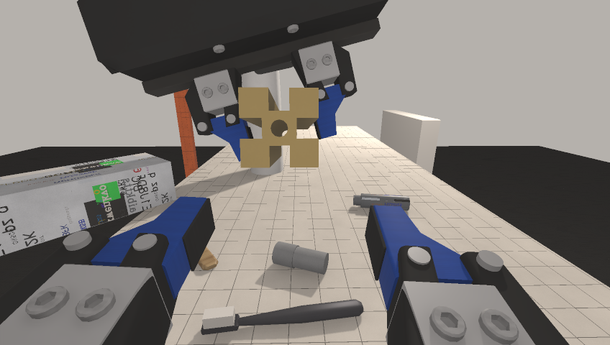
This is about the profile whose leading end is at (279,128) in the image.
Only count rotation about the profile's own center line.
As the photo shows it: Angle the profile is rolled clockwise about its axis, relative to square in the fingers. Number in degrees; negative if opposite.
15.1
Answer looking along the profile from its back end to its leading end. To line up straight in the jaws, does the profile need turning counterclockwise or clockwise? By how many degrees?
15.1° clockwise
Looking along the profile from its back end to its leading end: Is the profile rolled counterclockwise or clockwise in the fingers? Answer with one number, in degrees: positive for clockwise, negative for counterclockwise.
-15.1
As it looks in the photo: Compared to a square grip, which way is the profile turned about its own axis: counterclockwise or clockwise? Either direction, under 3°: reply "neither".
clockwise
